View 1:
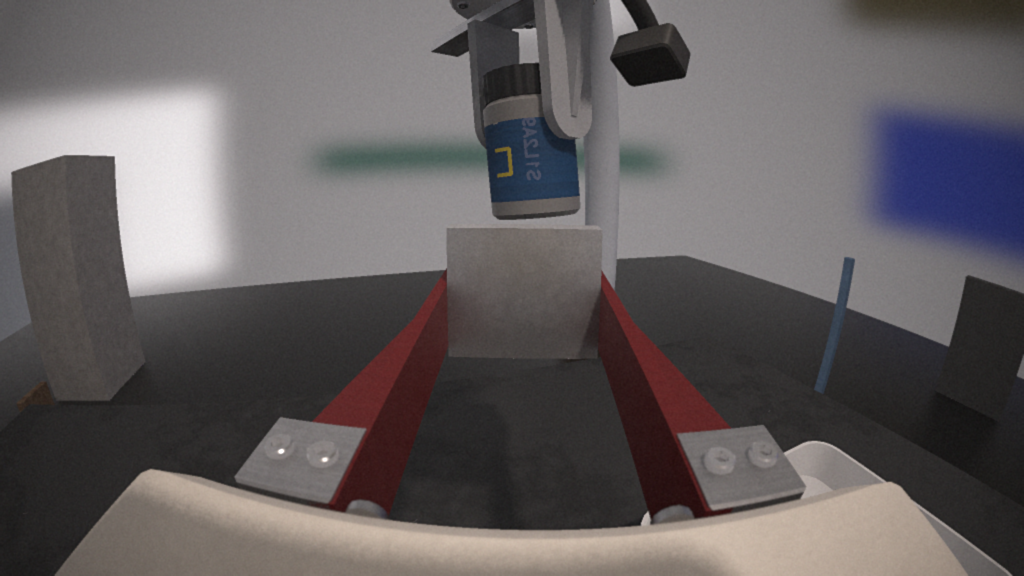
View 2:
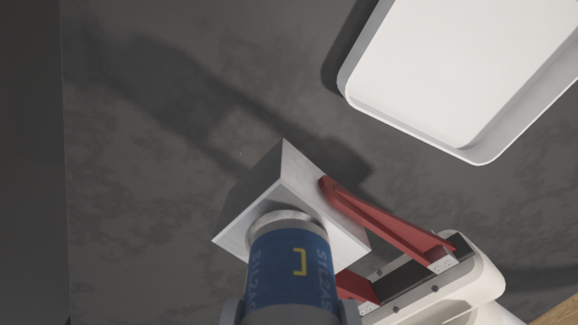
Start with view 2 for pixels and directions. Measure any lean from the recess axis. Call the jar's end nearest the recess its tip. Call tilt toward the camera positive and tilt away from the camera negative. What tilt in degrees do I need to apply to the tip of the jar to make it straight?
-7°
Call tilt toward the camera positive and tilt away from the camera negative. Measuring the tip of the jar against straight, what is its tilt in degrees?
+7°
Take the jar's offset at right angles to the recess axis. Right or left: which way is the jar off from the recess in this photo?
It's off to the right.
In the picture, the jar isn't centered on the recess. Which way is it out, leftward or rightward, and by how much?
Rightward, 1.7 mm
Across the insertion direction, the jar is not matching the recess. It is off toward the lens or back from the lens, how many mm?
Toward the lens, 4.5 mm.
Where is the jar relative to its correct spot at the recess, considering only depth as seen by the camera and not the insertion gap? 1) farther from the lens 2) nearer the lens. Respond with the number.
2
